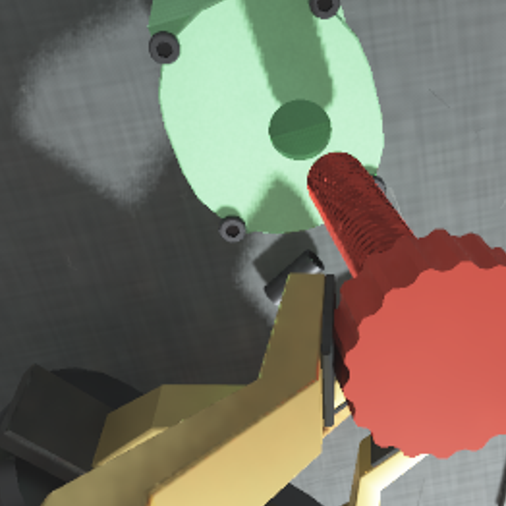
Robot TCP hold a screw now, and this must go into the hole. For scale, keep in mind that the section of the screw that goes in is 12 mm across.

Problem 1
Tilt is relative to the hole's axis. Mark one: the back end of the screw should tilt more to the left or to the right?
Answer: left

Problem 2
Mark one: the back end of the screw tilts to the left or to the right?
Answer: right

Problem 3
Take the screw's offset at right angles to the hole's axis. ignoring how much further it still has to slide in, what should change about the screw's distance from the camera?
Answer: make it closer

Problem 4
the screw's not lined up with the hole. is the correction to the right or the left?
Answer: to the left

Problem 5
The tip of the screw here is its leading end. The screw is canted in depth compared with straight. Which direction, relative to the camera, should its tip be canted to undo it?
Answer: Toward the camera
